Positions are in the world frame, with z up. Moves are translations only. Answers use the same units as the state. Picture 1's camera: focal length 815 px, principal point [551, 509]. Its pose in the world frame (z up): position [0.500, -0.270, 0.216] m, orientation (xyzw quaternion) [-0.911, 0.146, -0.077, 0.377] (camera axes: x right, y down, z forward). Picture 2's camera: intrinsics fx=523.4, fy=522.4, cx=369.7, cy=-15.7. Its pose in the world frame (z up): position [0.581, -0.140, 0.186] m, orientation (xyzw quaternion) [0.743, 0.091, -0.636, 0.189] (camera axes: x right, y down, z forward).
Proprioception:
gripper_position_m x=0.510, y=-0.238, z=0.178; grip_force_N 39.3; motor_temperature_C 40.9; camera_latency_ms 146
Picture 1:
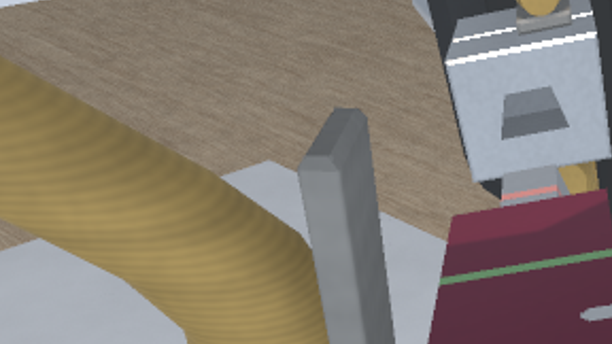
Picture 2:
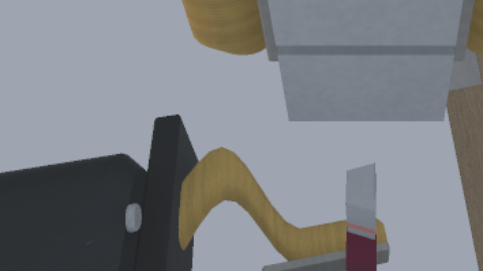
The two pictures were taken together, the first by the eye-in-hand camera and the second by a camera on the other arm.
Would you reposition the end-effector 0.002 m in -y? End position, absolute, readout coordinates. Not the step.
x=0.510, y=-0.240, z=0.178
